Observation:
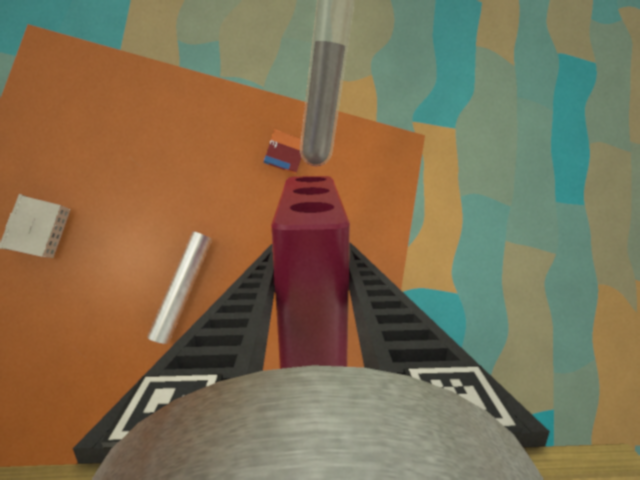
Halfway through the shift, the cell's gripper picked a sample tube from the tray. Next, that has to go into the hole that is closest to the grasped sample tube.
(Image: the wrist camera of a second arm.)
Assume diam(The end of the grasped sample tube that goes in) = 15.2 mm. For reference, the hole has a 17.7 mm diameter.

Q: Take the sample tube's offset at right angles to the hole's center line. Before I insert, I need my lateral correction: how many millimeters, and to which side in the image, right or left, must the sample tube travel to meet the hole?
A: 1.5 mm, left
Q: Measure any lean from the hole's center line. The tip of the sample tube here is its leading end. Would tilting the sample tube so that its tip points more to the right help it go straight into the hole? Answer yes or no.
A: yes
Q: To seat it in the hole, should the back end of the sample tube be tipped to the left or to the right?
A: left
